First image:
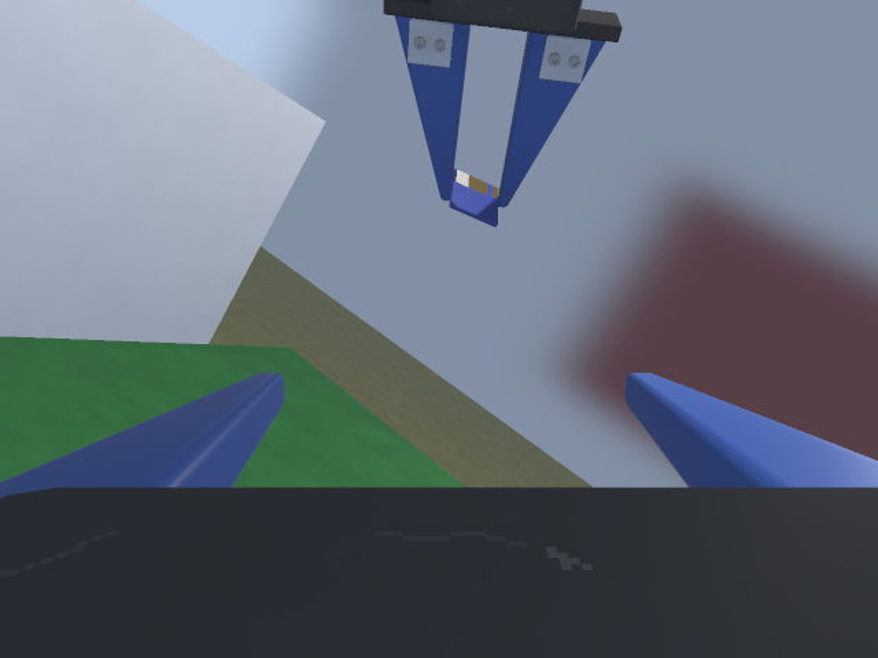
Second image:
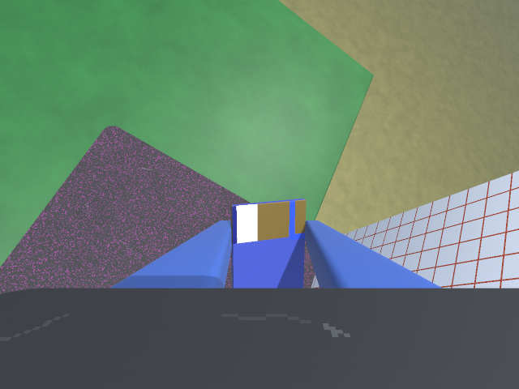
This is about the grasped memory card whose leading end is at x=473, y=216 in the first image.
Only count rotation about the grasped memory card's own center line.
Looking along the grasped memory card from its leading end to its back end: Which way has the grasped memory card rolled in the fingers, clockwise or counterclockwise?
clockwise
